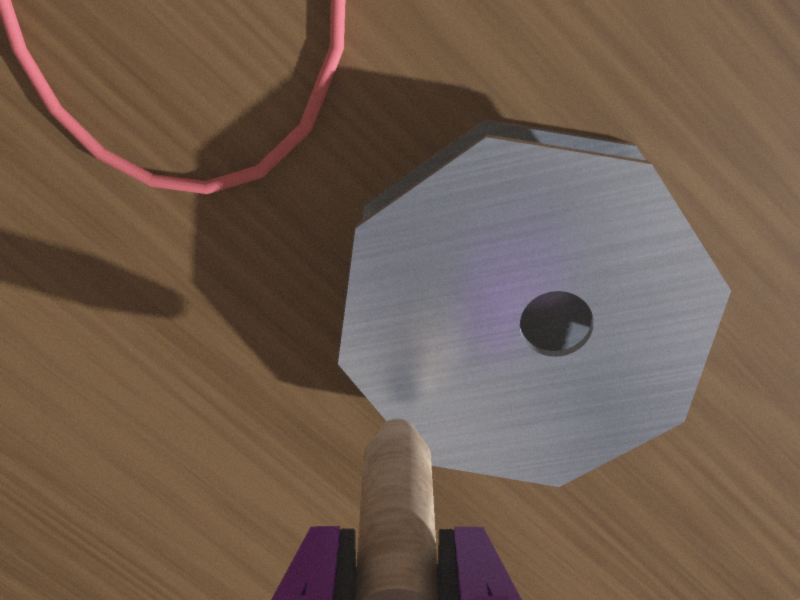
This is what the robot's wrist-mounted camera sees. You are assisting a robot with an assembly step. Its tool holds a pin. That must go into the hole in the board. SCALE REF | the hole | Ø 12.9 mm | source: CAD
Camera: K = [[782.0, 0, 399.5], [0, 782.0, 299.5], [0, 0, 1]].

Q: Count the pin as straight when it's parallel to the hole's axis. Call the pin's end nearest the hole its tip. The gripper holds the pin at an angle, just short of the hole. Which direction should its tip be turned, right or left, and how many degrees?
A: Right, 4 degrees
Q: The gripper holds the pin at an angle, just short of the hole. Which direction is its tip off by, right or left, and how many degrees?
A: Left, 4 degrees
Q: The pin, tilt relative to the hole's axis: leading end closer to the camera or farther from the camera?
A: closer
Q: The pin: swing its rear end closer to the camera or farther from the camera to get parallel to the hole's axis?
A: closer
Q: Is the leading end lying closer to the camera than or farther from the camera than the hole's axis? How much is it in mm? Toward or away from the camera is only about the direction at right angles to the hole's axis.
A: 17.5 mm farther
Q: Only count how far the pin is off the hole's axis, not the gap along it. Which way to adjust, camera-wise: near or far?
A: Near.
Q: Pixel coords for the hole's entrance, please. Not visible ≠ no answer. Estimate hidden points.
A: [556, 324]
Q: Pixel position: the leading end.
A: [397, 434]
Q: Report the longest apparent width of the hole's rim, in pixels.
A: 74
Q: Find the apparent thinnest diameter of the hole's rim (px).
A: 65
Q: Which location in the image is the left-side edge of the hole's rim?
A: [519, 325]
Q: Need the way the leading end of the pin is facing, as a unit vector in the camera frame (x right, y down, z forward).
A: [0.00, -0.43, 0.90]
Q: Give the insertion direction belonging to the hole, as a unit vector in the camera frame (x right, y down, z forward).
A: [0.08, -0.41, 0.91]
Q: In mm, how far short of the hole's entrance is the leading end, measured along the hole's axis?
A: 8.0 mm
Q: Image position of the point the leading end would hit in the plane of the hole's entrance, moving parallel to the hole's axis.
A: [400, 410]
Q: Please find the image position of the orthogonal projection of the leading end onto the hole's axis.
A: [561, 345]
